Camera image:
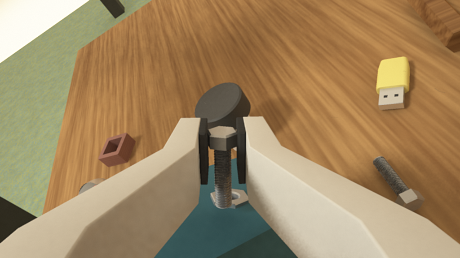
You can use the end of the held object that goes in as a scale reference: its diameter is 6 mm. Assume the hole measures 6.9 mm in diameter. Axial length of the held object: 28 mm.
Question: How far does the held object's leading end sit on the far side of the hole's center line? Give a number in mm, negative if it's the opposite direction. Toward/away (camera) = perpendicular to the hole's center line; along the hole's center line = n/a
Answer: -12
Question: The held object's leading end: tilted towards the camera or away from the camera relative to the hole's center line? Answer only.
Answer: away
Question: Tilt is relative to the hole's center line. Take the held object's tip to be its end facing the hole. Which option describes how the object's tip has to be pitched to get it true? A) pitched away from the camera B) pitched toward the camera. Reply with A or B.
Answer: B
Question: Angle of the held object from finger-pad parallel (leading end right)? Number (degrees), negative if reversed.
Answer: 0
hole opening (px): (229, 195)
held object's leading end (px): (223, 204)
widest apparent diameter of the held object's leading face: 16 px
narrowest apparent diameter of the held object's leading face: 9 px
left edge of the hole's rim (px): (221, 195)
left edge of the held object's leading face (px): (215, 204)
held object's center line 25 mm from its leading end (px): (222, 138)
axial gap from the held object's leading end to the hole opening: 2 mm
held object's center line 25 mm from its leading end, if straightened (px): (225, 136)
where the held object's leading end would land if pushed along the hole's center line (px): (223, 210)
